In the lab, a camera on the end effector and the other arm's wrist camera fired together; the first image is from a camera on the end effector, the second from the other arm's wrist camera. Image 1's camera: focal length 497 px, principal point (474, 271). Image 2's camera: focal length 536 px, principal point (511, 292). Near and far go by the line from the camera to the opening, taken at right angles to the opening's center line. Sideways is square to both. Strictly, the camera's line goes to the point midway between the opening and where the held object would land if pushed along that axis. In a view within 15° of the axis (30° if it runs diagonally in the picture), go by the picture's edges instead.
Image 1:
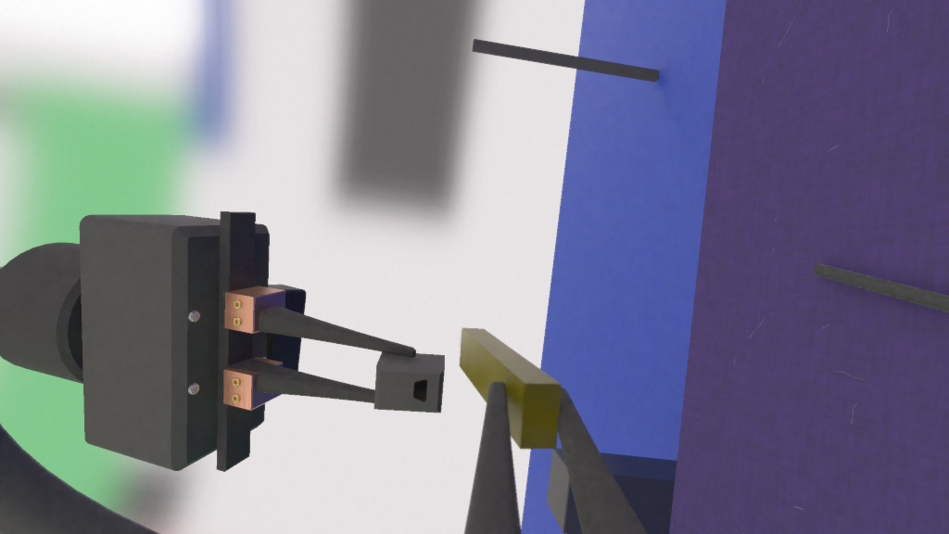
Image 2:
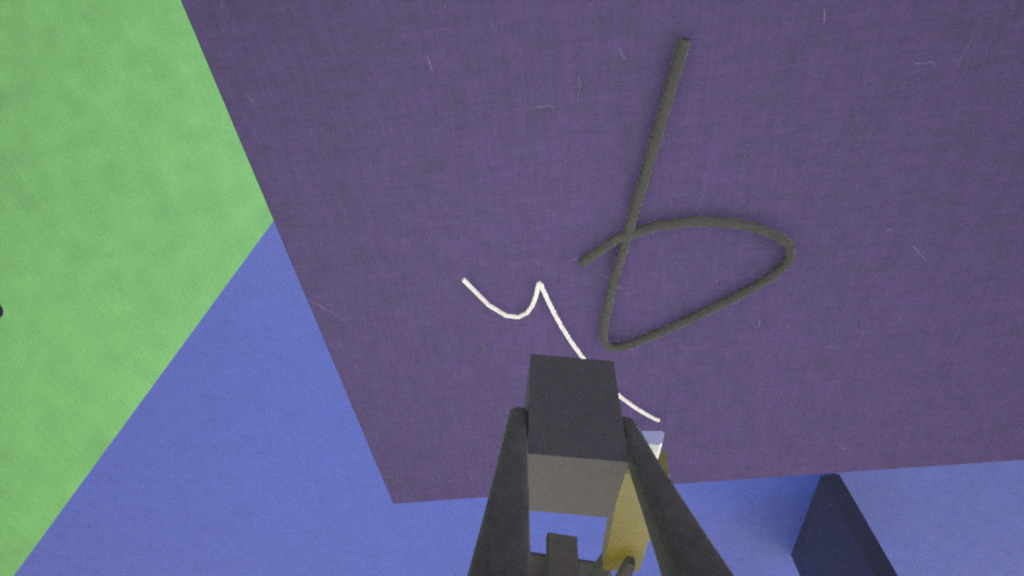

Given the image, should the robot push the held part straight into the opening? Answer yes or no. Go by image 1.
No. Tilt the held part's back end 8.1 degrees left and 6.1 degrees farther from the camera, pivoting on its tip. Shift the held part 16.8 mm left and 24.9 mm farther from the camera. Then guide it straight in.
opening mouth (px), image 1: (420, 390)
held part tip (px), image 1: (464, 340)
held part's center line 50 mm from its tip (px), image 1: (497, 372)
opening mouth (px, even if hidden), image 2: (564, 447)
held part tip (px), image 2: (649, 437)
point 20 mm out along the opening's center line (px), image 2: (554, 496)
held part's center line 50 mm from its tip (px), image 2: (630, 517)
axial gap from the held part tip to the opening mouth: 12.5 mm
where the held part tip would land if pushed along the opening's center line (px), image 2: (659, 406)
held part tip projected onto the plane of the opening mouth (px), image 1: (463, 332)

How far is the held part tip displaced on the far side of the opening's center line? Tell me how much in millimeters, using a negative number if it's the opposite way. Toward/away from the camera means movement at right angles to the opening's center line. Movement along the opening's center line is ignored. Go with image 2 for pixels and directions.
22.7

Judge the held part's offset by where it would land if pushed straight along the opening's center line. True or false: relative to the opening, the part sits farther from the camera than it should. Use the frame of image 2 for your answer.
True
